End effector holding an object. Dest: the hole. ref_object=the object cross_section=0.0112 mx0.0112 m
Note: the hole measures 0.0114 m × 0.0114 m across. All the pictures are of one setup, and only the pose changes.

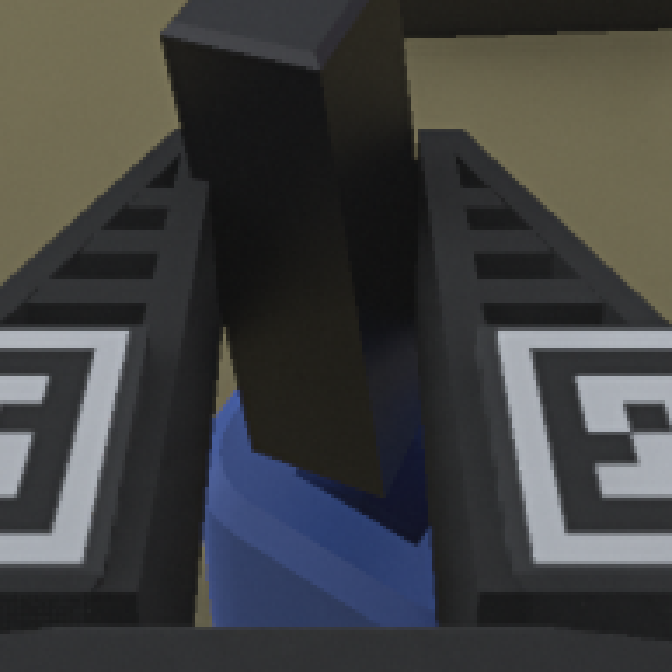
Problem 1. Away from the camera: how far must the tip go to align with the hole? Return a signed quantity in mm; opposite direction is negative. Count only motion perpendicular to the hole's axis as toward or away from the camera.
2.0
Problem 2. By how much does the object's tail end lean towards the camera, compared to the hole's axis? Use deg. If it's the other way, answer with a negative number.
-4
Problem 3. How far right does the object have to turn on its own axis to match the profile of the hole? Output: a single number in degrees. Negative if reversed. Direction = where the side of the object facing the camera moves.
-7
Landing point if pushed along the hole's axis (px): [348, 474]
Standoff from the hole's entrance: 7.6 mm

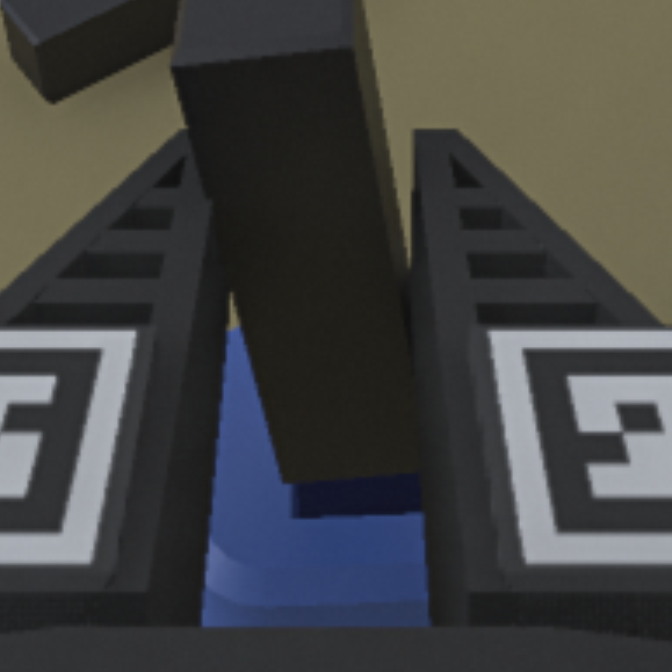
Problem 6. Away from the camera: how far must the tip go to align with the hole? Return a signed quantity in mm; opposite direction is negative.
2.7
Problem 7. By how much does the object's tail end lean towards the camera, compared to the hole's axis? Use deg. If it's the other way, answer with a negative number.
-5
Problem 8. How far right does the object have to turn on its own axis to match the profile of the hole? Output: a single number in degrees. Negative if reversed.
2
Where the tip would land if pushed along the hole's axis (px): [358, 480]
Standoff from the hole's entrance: 8.6 mm

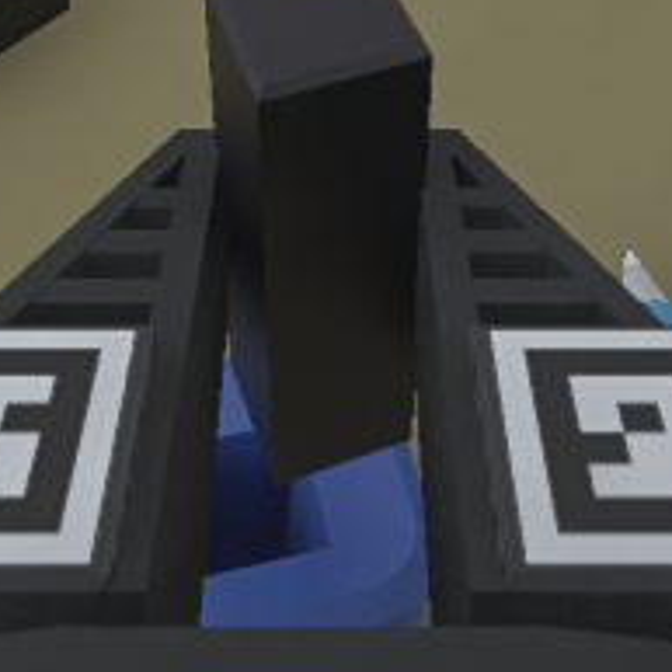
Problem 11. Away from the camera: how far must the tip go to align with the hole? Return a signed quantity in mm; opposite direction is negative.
-1.8
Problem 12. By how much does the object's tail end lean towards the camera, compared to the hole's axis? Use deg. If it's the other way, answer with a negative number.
0
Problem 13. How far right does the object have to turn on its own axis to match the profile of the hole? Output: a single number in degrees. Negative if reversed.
-5
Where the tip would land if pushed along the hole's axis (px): [311, 480]
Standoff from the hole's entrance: 10.8 mm

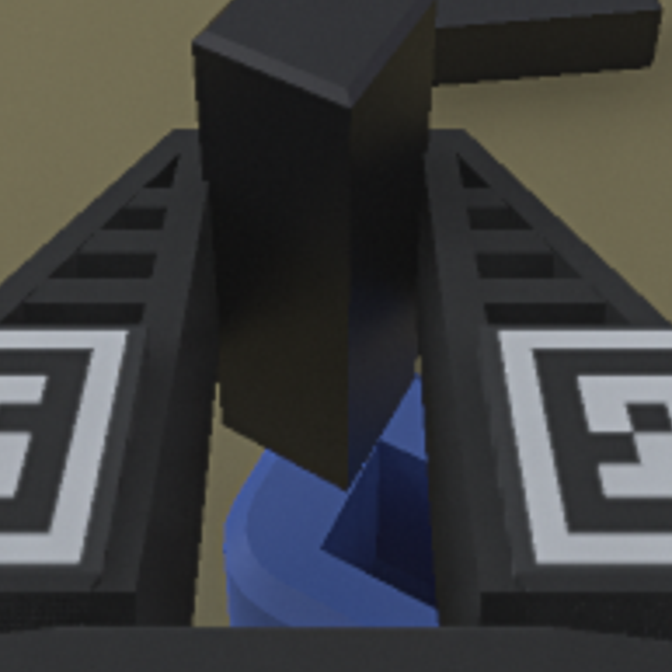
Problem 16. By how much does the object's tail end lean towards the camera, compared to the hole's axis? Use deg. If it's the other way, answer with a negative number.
0
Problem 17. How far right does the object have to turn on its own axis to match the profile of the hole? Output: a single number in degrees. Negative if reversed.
2
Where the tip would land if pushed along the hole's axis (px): [321, 519]
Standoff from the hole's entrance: 16.6 mm

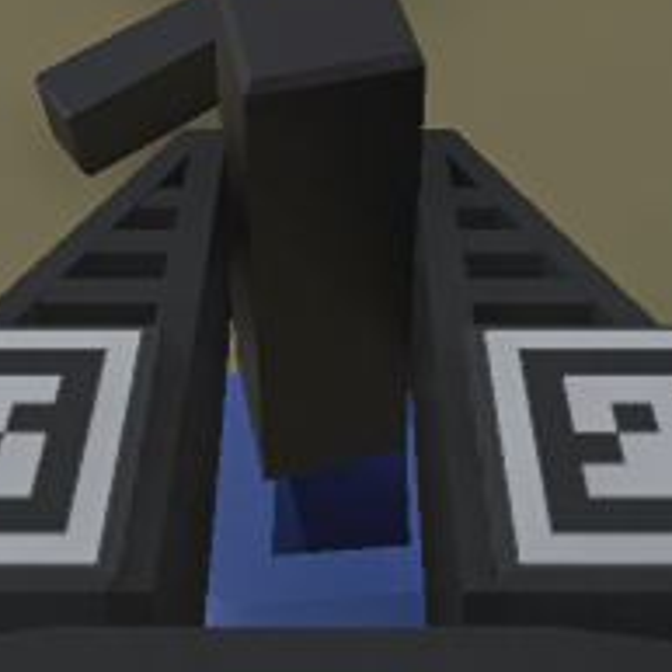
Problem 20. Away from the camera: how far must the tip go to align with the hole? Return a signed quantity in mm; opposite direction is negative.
1.4
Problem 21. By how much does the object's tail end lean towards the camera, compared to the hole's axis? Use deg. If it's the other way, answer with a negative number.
5
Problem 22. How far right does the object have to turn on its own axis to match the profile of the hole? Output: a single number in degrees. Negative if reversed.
-14
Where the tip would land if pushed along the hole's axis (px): [341, 502]
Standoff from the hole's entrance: 12.8 mm

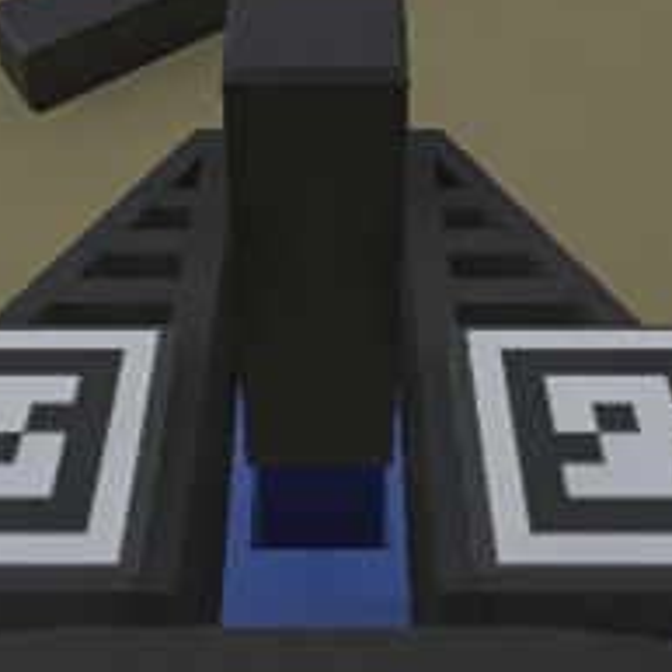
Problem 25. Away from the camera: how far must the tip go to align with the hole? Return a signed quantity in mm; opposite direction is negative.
0.0
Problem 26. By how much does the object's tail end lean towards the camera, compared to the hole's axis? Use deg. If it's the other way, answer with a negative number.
0
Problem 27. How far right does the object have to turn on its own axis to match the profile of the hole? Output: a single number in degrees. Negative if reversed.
0
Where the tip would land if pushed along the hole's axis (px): [321, 482]
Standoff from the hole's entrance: 10.9 mm

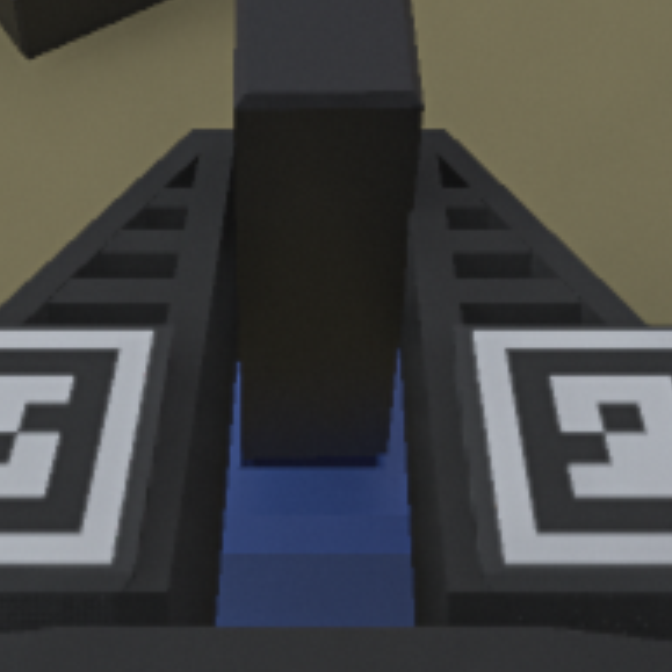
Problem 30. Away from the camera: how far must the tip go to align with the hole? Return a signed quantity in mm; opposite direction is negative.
1.4
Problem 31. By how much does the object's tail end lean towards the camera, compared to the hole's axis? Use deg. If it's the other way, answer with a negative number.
4
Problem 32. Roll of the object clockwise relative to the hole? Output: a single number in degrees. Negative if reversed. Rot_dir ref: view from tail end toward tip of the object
-3
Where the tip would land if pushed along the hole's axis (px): [312, 418]
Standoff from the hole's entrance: 3.4 mm

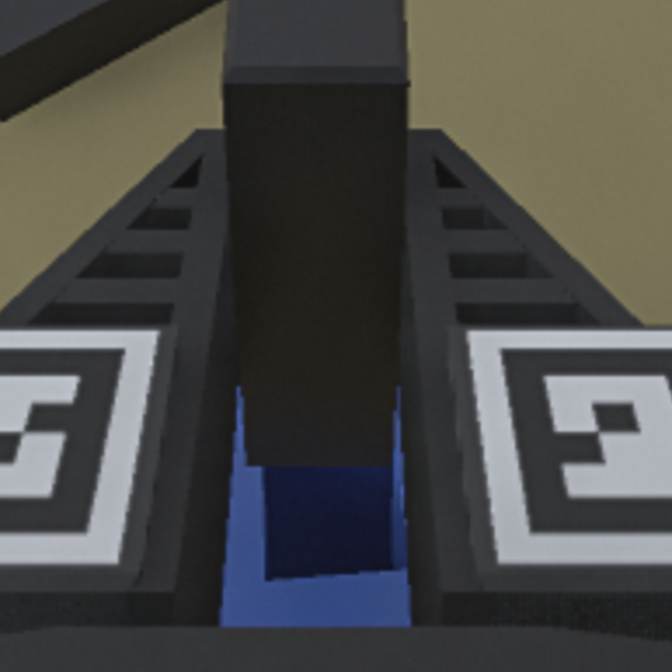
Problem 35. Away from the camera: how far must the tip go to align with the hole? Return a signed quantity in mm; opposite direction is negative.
-2.7
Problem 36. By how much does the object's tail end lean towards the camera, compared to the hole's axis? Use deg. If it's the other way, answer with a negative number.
-3
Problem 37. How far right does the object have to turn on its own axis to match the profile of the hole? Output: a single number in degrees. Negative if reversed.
4
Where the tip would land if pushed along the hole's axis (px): [322, 473]
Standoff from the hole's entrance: 10.3 mm
